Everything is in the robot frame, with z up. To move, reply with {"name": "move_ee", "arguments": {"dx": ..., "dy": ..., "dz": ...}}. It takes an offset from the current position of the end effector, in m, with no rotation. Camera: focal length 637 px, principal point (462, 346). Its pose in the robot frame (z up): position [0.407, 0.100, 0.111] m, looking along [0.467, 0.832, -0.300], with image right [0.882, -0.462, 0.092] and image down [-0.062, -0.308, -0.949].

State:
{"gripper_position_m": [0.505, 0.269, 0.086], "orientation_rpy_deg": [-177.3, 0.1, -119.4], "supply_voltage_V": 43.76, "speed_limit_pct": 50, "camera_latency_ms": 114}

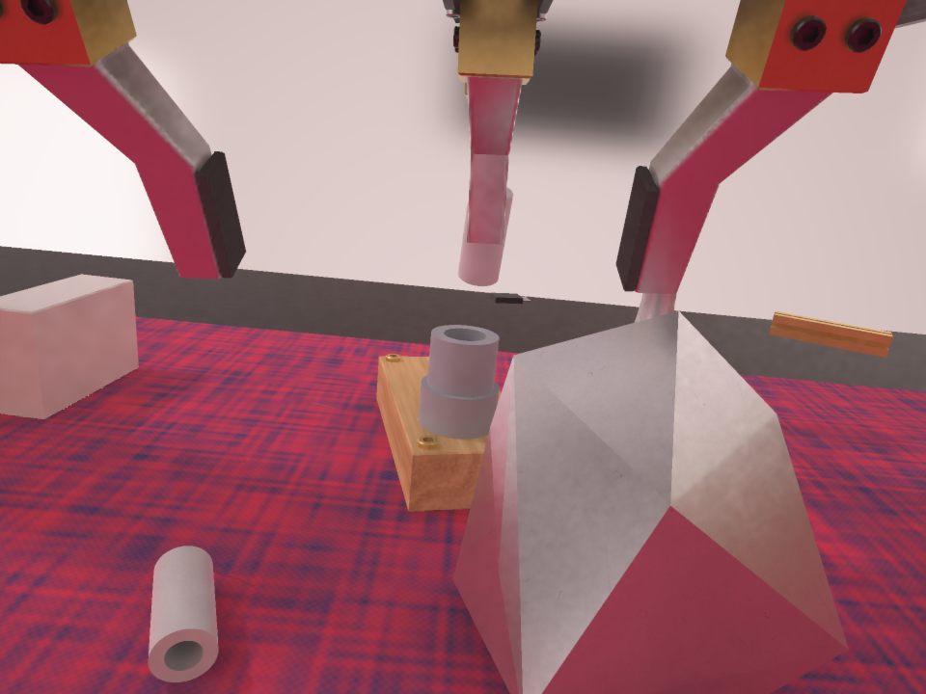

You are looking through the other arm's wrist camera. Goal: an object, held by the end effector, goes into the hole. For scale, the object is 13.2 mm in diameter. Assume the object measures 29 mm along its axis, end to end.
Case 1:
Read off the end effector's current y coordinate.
0.269 m
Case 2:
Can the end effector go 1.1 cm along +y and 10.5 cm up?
{"name": "move_ee", "arguments": {"dx": 0.000, "dy": 0.011, "dz": 0.105}}
